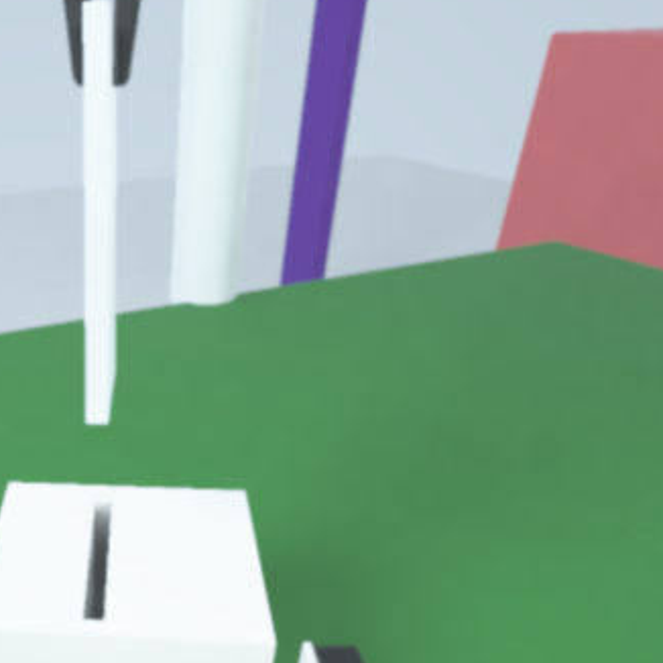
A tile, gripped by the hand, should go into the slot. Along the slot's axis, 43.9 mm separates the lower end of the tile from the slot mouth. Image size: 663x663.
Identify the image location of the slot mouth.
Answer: [98, 554]
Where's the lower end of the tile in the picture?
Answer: [102, 396]
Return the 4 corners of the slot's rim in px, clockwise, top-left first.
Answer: [93, 500], [112, 500], [104, 621], [81, 620]
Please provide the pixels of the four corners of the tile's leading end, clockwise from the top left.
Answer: [97, 373], [114, 374], [107, 424], [86, 423]
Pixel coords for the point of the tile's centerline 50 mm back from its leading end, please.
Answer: [102, 224]
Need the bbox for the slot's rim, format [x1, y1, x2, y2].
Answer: [81, 500, 112, 621]
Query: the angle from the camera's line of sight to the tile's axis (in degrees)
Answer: 75°
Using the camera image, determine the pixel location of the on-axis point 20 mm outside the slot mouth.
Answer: [99, 499]
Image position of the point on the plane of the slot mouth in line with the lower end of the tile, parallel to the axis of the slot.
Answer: [100, 515]
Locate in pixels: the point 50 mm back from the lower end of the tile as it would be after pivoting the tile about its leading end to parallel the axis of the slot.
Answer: [104, 229]
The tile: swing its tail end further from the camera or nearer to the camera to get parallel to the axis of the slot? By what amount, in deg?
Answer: nearer, 11°
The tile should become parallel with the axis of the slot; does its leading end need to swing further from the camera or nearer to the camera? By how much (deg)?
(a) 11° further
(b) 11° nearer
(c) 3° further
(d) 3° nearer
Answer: a
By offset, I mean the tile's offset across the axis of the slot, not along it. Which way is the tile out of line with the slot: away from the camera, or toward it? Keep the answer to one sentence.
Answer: It is out of line away from the camera.
